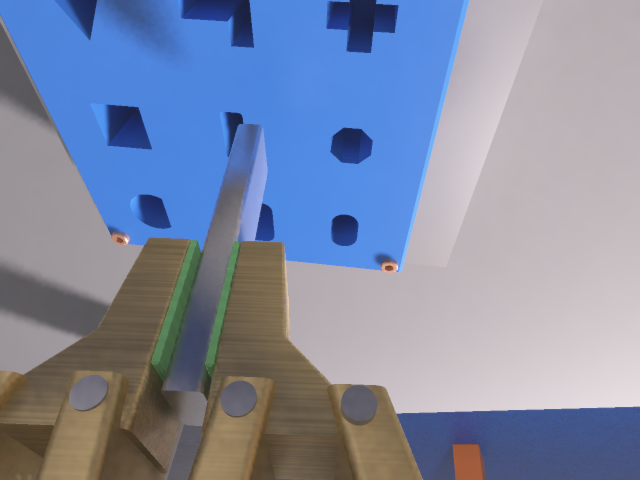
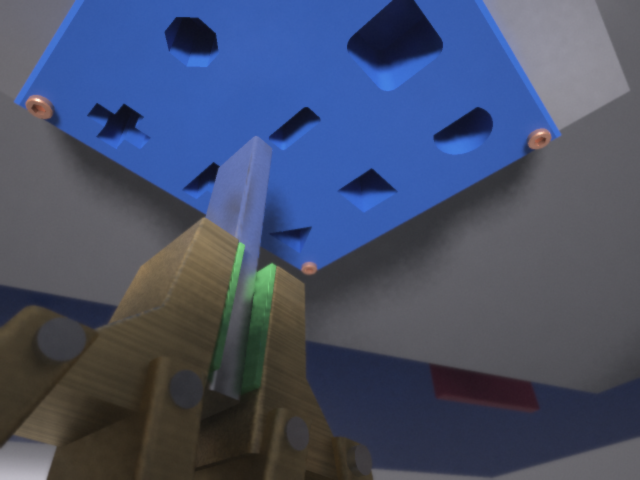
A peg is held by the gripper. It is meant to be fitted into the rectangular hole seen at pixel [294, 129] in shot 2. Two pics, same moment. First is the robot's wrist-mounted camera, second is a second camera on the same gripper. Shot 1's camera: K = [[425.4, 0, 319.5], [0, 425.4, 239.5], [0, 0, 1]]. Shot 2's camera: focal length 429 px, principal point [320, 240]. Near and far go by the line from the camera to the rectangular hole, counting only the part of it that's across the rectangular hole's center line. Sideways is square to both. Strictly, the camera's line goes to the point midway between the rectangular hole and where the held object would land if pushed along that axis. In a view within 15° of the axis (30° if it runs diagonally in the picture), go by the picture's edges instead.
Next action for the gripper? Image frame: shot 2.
Tilt the peg's rear end 2 degrees to the right and 5 degrees further from the camera, pivoting on its tip. Shift the peg 12.6 mm to the right and 0.7 mm further from the camera. Then push it straight in.
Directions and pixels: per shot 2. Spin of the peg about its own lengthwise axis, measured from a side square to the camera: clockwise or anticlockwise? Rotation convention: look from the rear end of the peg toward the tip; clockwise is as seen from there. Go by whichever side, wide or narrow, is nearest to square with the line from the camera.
Clockwise
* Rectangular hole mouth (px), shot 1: [234, 136]
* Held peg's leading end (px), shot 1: [253, 150]
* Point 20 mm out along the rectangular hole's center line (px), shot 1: [214, 179]
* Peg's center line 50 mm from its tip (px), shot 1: [212, 324]
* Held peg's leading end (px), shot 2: [245, 160]
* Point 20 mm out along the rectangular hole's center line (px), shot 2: [293, 177]
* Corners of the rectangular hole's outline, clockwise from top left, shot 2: [266, 138], [306, 105], [322, 120], [283, 151]
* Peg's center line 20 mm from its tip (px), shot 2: [234, 212]
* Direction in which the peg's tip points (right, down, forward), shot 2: [0.00, -0.72, 0.69]
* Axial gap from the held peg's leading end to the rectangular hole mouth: 16.0 mm
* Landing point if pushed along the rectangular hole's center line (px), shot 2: [249, 122]
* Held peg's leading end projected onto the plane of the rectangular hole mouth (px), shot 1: [266, 116]
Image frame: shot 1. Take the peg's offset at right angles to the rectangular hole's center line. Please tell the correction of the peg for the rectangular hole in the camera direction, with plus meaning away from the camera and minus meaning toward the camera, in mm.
+11.0 mm
